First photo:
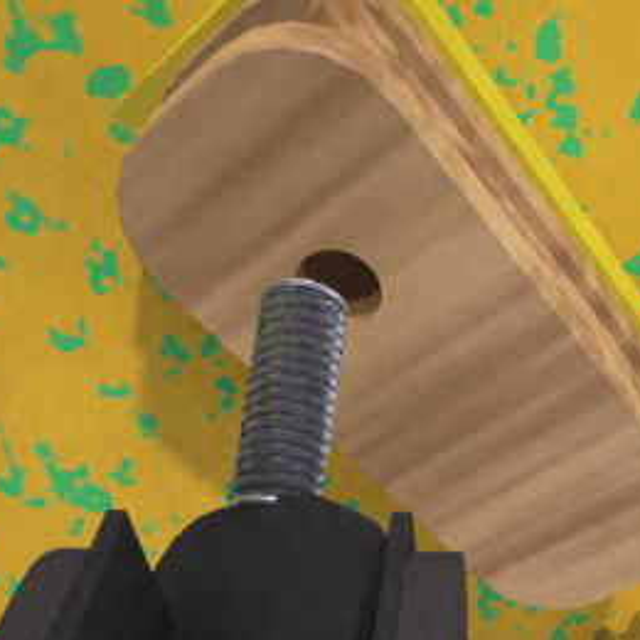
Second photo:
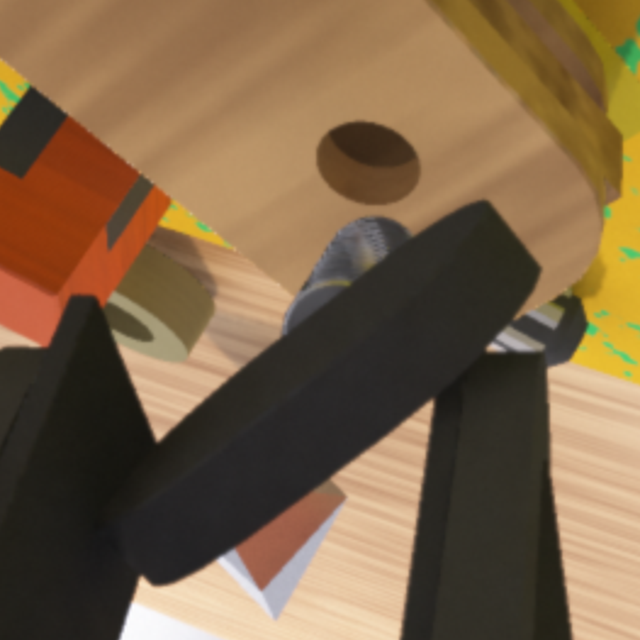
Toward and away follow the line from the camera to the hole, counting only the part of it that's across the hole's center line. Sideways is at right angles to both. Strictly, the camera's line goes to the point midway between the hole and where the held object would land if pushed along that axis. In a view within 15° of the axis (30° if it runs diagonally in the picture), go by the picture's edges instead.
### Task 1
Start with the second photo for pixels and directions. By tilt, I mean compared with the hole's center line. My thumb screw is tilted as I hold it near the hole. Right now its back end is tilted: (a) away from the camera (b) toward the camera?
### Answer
b
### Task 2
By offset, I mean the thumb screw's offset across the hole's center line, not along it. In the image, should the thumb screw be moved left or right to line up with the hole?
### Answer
Left
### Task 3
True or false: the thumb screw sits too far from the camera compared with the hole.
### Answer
True
